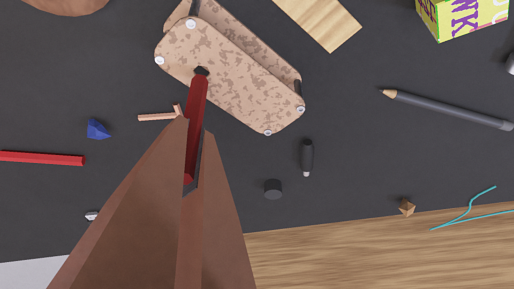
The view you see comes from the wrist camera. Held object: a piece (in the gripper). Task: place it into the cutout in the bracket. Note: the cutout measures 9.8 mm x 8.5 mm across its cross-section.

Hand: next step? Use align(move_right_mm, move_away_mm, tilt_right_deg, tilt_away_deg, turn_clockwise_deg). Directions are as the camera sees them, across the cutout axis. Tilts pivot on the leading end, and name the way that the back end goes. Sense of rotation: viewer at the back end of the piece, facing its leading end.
align(0.0, 0.0, 0, 0, 0)

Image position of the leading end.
(200, 80)

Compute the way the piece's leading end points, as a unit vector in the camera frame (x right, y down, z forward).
[0.00, -0.74, 0.67]

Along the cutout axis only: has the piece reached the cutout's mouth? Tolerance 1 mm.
no

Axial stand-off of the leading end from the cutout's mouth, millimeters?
7.3 mm

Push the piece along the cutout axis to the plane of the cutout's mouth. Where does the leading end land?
(201, 72)

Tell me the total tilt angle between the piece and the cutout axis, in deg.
0°
